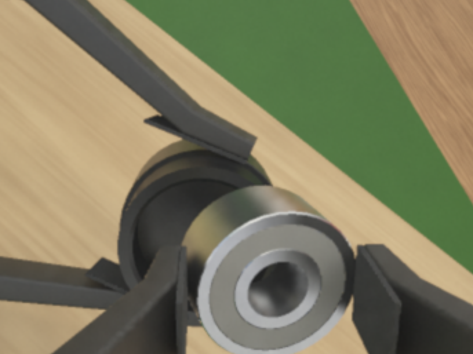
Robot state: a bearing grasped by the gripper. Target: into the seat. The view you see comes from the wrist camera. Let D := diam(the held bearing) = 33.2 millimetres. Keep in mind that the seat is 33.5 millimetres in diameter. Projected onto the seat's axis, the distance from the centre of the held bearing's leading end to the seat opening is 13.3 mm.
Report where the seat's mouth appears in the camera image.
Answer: [200, 250]

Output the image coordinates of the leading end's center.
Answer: [252, 257]

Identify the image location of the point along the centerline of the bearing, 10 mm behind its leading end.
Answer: [268, 278]

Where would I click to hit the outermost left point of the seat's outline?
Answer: [132, 256]

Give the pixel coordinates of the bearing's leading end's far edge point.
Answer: [254, 321]

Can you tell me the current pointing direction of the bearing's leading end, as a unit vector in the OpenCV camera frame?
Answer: [-0.14, -0.41, 0.90]

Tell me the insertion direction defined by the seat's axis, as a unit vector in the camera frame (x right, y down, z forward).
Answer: [0.13, -0.29, 0.95]

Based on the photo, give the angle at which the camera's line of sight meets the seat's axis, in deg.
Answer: 17.3

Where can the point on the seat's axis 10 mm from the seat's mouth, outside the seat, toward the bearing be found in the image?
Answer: [200, 263]

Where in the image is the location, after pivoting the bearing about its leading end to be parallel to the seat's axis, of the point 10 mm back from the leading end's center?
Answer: [255, 272]

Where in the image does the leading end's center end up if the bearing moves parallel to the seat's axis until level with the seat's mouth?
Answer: [248, 240]

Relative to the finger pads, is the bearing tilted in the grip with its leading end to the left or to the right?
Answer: left

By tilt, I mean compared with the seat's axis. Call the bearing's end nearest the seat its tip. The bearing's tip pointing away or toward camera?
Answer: toward

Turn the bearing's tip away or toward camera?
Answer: away

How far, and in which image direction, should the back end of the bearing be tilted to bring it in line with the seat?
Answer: 14.4° to the left

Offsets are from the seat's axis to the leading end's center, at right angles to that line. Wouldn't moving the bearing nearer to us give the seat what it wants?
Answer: No

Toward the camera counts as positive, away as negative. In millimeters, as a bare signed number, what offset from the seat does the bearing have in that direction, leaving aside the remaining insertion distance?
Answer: 1.3
